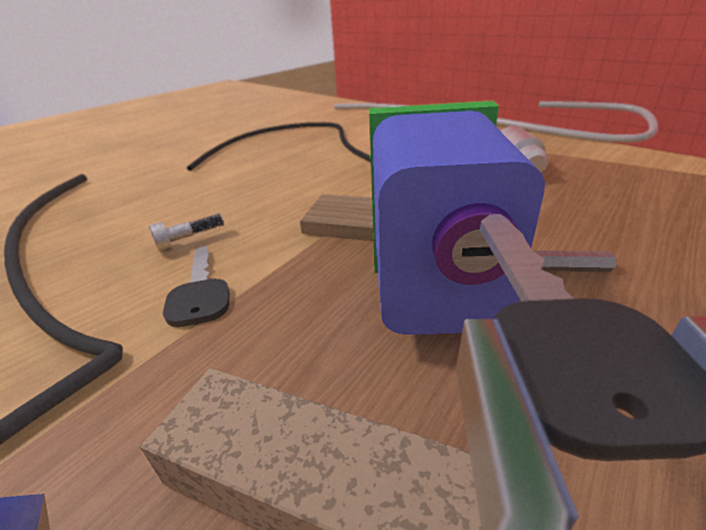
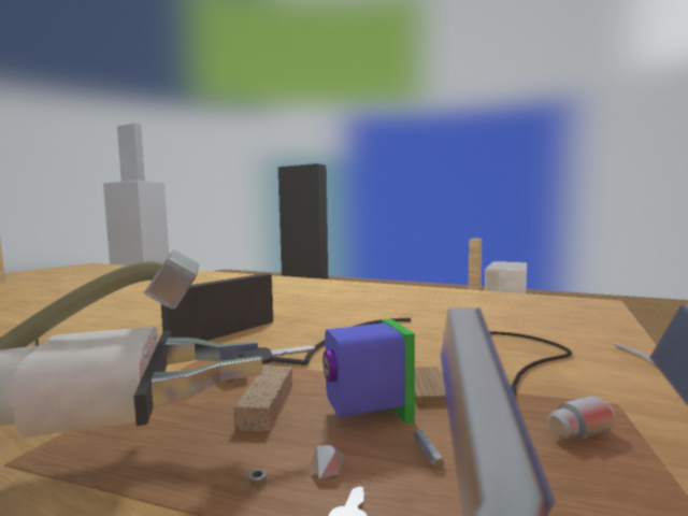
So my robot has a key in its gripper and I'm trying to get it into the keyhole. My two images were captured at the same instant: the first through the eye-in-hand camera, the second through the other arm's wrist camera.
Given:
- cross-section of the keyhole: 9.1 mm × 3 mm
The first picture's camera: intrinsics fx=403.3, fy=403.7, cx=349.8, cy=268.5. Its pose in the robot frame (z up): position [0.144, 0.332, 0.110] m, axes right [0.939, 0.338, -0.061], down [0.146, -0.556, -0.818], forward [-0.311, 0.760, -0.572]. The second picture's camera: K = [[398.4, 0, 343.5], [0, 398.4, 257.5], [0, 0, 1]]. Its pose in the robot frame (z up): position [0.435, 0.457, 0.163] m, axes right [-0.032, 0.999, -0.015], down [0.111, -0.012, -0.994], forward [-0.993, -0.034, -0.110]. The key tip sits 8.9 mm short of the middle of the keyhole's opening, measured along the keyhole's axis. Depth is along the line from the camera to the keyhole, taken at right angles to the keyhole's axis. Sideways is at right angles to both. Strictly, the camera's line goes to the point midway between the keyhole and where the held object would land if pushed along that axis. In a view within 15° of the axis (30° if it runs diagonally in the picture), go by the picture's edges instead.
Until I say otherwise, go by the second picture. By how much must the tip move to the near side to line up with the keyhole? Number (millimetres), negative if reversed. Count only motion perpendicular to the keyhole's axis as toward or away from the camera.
-5
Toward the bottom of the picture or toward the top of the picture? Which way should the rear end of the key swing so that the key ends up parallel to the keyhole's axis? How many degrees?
Up, 1°
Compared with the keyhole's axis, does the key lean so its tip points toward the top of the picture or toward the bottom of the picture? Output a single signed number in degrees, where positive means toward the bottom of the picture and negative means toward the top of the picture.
-1
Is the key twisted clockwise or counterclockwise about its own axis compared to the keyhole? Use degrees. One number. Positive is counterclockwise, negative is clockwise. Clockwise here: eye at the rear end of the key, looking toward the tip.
-2
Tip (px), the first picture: x=494, y=218
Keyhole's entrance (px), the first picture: x=478, y=251
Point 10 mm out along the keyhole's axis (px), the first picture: x=487, y=272
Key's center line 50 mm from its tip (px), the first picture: x=609, y=389
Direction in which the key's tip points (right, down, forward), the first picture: [-0.02, -0.57, 0.82]
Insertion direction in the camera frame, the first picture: [0.02, -0.57, 0.82]
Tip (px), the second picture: x=314, y=348
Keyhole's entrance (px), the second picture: x=326, y=366
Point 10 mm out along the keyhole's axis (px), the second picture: x=313, y=367
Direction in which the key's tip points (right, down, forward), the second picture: [0.94, -0.05, 0.33]
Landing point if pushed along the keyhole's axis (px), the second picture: x=325, y=347
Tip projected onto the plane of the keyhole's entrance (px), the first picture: x=484, y=202
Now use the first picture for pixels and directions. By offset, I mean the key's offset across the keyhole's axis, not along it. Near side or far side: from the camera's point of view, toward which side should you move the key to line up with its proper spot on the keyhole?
Far side
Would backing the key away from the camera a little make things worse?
No
